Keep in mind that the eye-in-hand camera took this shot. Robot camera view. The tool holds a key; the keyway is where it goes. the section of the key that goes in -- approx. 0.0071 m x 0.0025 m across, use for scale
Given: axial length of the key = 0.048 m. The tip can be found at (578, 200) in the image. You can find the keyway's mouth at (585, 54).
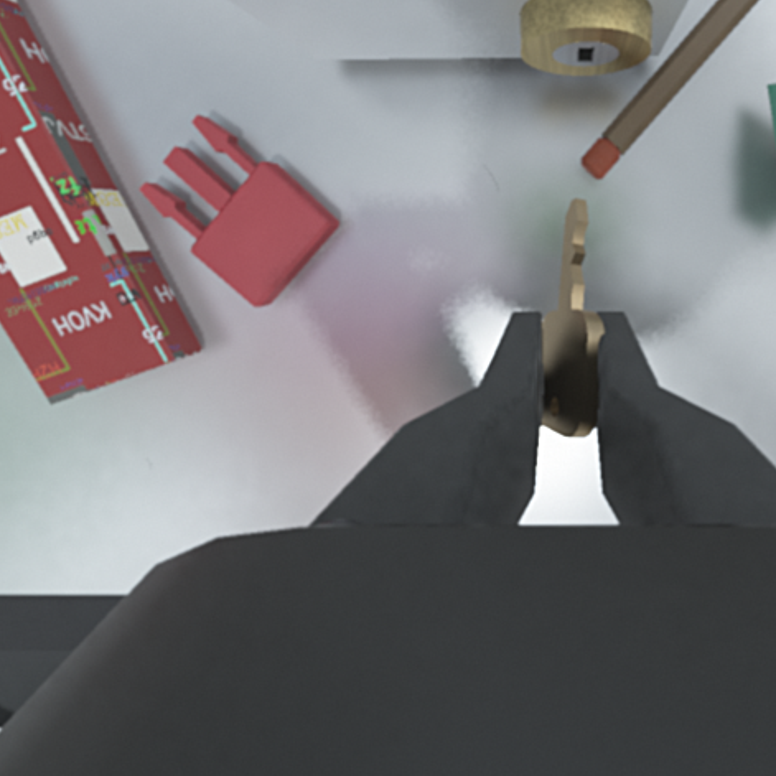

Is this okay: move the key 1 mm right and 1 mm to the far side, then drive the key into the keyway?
No. Tilt the key's tail end 5 degrees right and 15 degrees to the far side, pivoting on its tip. Turn it 24 degrees counterclockwise, as seen from its tail end. Then make that move, and slide it straight in.

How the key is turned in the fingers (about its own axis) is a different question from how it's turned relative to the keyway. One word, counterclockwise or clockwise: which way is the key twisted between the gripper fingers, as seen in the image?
clockwise

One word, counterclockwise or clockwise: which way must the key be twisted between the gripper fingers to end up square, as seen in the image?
counterclockwise
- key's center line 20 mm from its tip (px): (571, 295)
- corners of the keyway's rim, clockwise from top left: (578, 47), (595, 47), (592, 61), (577, 61)
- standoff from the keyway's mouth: 28 mm
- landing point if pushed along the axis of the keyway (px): (578, 53)
